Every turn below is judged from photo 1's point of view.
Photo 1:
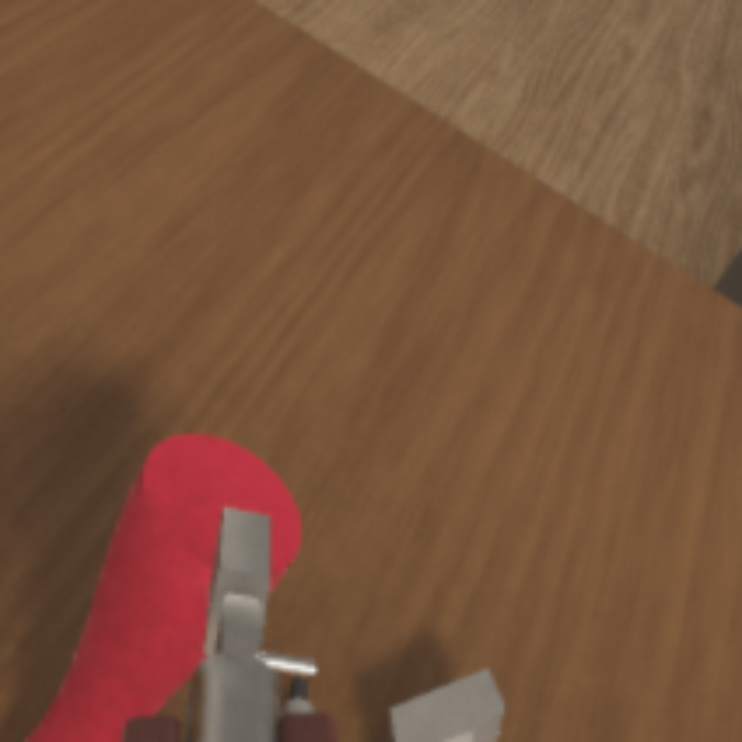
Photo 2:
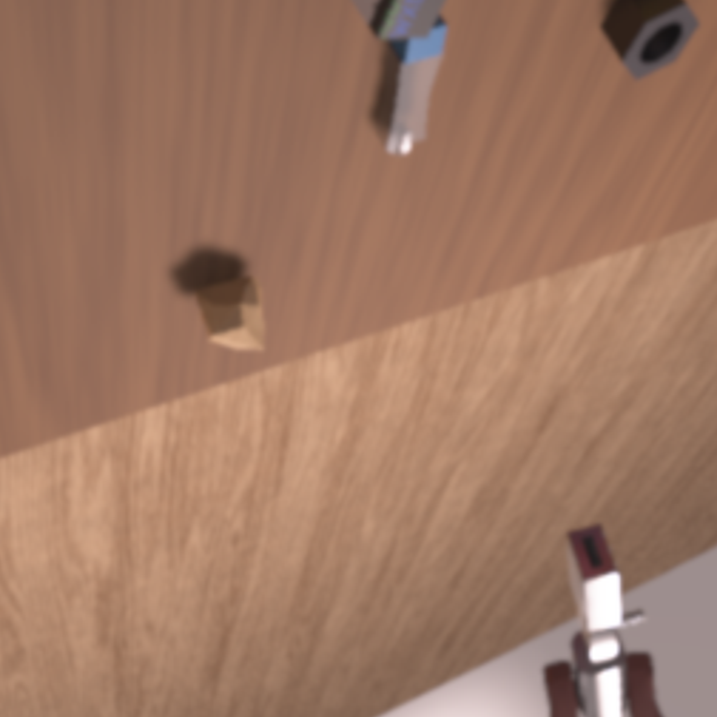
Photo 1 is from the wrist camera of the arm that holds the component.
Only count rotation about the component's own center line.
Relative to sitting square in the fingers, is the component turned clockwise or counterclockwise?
clockwise
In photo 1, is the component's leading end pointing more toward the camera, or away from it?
away
